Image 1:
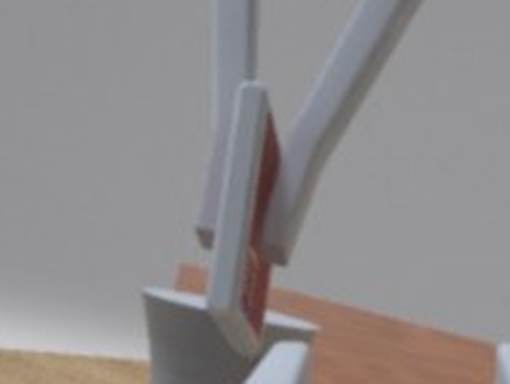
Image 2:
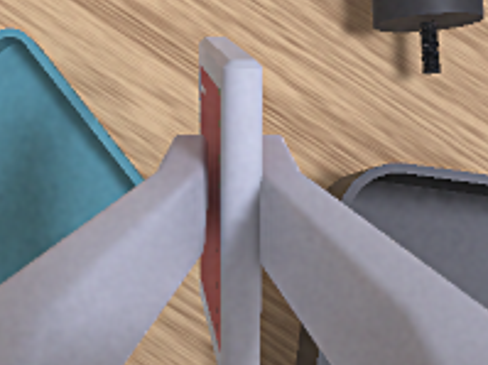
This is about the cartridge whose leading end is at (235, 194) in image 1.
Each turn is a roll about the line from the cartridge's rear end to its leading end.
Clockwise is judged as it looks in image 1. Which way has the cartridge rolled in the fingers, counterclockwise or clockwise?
counterclockwise
